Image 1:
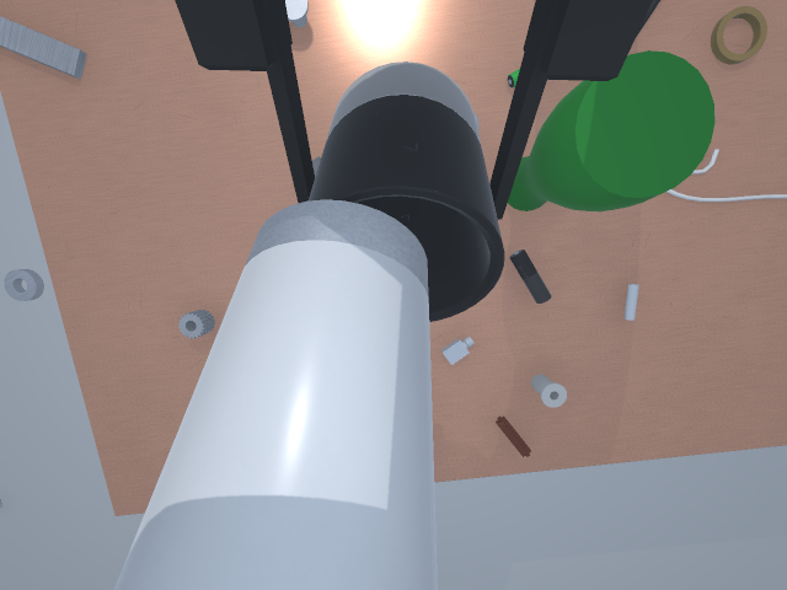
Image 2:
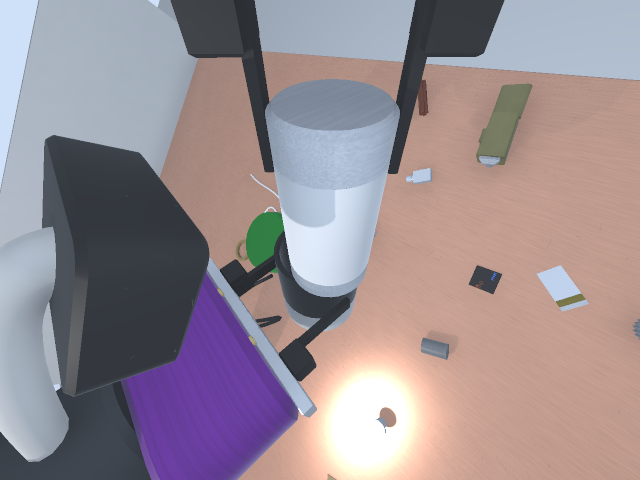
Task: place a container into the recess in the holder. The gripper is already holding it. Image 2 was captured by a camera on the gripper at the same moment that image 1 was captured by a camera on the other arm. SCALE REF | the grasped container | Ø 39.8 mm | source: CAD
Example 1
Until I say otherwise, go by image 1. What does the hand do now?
Shift the container 13.5 mm right and 2.5 mm to the far side. Then push it straight in.
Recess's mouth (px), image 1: (398, 274)
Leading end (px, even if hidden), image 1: (344, 262)
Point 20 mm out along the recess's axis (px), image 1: (395, 346)
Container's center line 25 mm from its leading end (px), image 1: (328, 358)
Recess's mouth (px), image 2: (318, 247)
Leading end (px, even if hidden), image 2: (328, 265)
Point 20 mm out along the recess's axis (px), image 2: (317, 223)
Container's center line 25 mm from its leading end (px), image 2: (329, 234)
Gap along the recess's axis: 0.1 mm
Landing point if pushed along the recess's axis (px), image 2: (328, 265)
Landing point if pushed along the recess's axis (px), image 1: (344, 261)
